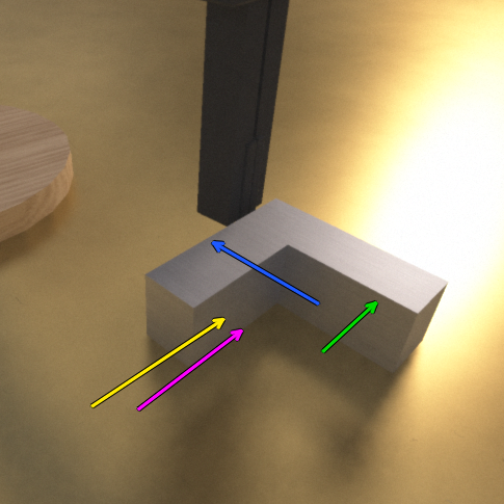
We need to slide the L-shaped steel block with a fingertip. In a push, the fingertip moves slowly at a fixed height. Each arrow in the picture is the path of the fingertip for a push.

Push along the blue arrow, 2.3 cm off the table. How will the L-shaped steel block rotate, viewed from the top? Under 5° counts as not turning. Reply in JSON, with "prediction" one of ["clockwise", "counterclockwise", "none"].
{"prediction": "clockwise"}
